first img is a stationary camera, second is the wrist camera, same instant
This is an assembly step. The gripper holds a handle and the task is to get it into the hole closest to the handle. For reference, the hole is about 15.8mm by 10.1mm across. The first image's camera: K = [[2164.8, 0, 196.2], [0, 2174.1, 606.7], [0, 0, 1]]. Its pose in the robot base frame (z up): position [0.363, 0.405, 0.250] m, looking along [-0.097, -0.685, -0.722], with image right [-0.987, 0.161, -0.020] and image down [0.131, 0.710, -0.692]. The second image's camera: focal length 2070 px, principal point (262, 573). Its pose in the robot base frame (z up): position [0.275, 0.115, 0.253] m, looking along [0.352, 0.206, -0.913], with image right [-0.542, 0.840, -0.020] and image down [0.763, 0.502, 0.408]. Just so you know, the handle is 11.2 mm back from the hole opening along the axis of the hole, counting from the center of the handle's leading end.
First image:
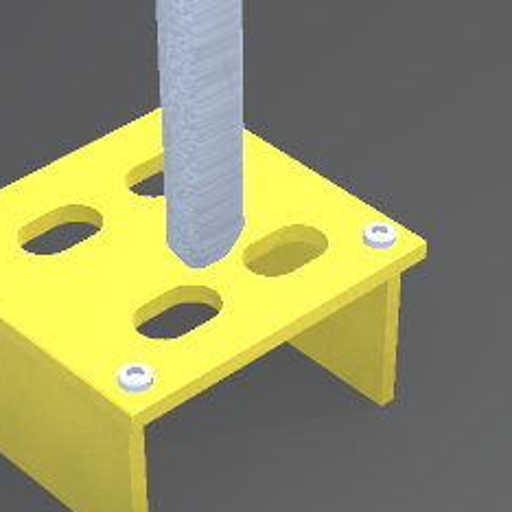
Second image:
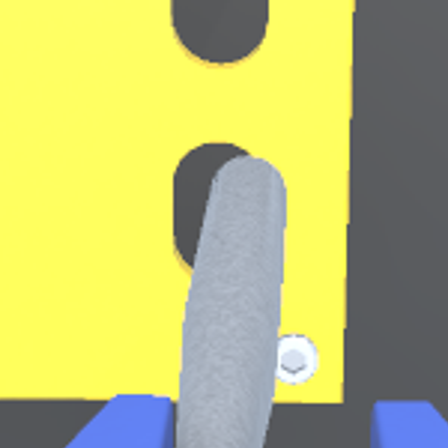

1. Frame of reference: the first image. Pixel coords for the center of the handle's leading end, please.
(206, 255)

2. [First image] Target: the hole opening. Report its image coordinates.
(177, 311)

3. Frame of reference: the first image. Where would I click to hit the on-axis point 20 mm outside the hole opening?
(173, 206)

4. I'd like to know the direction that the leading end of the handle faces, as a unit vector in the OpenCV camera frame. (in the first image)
[0.03, 0.70, 0.72]

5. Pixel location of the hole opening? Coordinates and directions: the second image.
(218, 215)

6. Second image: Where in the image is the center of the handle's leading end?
(249, 212)

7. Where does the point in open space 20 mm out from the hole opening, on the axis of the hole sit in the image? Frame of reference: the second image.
(210, 266)

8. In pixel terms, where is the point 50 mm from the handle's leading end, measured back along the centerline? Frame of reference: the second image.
(227, 367)

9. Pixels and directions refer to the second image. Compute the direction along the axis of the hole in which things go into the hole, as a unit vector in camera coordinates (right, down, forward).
[0.02, -0.41, 0.91]

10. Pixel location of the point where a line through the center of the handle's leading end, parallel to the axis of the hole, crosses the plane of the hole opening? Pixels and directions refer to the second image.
(252, 185)

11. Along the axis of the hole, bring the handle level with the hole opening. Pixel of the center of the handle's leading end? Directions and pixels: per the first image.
(207, 313)

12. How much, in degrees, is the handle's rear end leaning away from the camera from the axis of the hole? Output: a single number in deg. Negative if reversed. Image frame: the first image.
0

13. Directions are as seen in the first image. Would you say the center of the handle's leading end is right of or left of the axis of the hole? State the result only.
Right

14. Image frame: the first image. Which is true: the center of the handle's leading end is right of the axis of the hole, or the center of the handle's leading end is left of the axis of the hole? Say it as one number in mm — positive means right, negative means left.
5
